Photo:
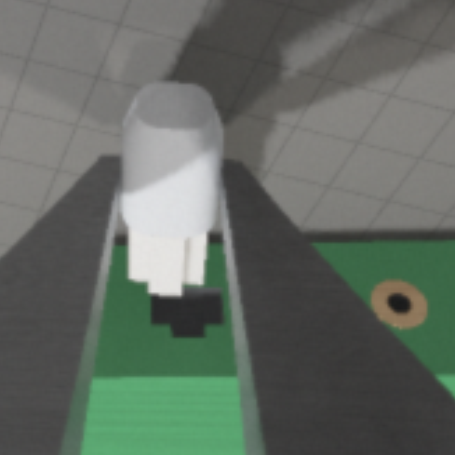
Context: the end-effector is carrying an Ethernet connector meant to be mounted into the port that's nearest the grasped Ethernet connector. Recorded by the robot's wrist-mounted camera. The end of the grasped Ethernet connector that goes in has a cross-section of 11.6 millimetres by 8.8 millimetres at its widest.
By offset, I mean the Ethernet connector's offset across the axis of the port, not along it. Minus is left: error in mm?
-3.3 mm
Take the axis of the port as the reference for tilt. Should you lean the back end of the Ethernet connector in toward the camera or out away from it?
away
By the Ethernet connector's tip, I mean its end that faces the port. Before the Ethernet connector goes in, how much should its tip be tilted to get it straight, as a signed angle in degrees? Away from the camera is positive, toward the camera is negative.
-2°
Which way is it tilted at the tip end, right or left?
left
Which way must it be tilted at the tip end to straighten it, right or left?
right
